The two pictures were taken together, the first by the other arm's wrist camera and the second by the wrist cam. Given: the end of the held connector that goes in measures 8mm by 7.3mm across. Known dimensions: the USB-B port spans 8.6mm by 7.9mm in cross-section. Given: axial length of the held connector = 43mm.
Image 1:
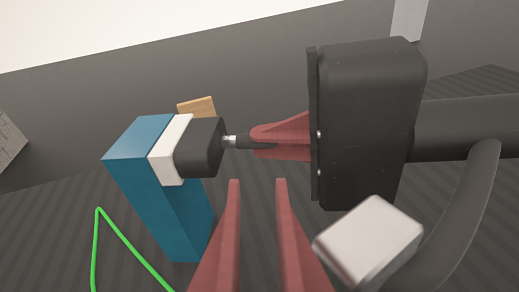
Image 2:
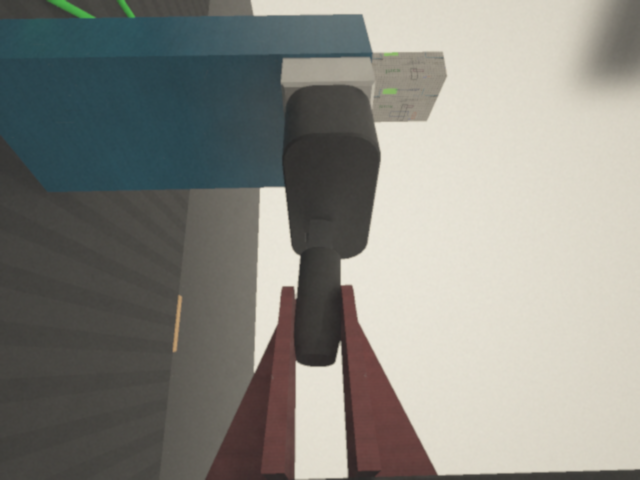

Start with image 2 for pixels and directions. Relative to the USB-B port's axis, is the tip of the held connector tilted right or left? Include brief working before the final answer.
Tip at (321, 227)
30 mm back along its center line: (317, 311)
If it were straight, that would be at (324, 311)
The difference has a component of 6.6 px left
At about 3.72 px/mm, that's 6.6 / 3.72 = 1.8 mm
Its back end leans asin(1.8 / 30) = 3° that way, so its tip points right
Answer: right
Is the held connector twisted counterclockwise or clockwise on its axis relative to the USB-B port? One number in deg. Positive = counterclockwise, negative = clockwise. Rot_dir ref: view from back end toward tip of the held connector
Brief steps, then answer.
Across its tip, its midline runs from (310, 227) to (332, 227)
Matched to the USB-B port, that would run from (310, 227) to (332, 227)
So it's rolled about 0°
Answer: 0
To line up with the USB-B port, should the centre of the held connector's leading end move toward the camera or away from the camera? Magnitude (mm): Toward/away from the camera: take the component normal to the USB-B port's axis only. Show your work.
Image 2: tip at (321, 227), USB-B port at (317, 241)
Image 1: tip at (222, 141), USB-B port at (223, 137)
Let g be the gap along the axis, d the offset away from image 2's camera, and s the offset to the right in image 2
s ≈ 1.5 mm
In image 2 it looks -4.4 mm out along the axis: 0.78 g + 0.63 d - 0.01 s = -4.4
In image 1 it looks 3.1 mm across the axis (down is positive): -0.59 d - 0.81 s = 3.1
Solving: g = 0.3 mm, d = -7.3 mm
Answer: away, 7.3 mm
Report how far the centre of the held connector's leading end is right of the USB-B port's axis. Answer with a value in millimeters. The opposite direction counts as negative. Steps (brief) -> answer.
Tip at (321, 227), USB-B port at (317, 241)
Gap along the axis ≈ 0.4 mm
Pushed straight in, it lands at (321, 226)
Its miss has a component of 4.6 px right
Scale that way ≈ 3.02 px/mm
Offset = 4.6 / 3.02 = 1.5 mm
Answer: +1.5
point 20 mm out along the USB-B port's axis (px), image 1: (247, 136)
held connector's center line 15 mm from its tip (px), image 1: (240, 141)
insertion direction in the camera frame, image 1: [-0.99, 0.06, 0.16]
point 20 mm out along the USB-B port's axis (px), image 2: (318, 292)
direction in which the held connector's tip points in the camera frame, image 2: [0.04, -0.78, 0.63]
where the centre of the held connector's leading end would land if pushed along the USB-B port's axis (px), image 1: (221, 141)
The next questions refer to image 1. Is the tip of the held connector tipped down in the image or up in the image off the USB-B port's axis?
up
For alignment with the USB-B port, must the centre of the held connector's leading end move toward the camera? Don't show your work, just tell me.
no
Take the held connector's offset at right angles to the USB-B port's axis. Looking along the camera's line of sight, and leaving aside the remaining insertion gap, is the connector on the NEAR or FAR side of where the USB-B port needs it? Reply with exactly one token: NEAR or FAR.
NEAR
